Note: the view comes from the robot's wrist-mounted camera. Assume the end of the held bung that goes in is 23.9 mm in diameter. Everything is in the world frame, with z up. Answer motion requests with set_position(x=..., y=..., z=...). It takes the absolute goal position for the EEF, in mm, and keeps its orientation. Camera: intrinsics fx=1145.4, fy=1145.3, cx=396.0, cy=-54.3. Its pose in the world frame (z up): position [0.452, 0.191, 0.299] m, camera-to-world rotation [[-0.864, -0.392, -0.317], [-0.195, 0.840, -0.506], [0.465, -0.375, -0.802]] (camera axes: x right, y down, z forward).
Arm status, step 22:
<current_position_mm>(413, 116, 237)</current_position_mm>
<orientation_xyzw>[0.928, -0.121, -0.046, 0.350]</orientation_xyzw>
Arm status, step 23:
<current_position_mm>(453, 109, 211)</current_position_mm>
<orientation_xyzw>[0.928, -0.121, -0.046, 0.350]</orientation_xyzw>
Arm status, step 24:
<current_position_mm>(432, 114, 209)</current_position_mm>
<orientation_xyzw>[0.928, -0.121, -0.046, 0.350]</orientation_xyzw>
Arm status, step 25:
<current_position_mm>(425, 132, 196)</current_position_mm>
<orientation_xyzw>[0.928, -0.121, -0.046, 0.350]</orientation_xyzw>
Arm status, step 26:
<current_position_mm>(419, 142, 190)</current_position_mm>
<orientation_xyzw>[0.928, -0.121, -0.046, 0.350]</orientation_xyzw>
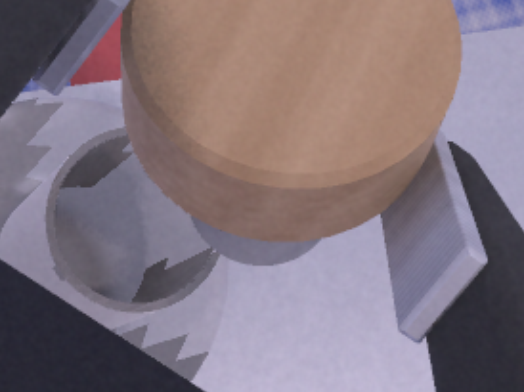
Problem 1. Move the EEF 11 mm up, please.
set_position(x=419, y=142, z=201)
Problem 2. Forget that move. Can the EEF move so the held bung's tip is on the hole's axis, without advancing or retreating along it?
set_position(x=425, y=140, z=190)
